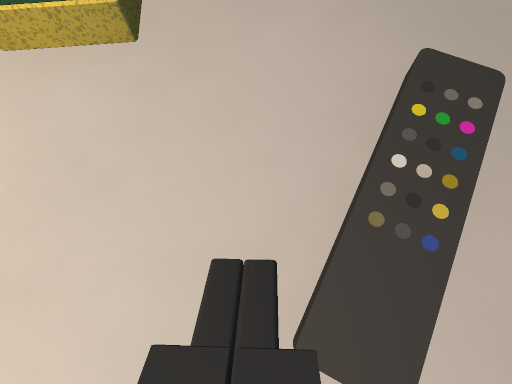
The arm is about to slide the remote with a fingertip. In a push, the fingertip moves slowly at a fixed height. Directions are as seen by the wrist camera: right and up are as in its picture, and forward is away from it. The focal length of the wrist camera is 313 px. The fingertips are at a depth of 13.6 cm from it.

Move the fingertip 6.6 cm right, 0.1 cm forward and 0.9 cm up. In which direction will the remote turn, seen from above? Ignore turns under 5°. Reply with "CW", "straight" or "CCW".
CCW

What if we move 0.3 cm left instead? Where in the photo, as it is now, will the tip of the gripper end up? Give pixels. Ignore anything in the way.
[236, 274]

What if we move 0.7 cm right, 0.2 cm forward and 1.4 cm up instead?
[261, 240]

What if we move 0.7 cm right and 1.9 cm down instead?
[260, 317]
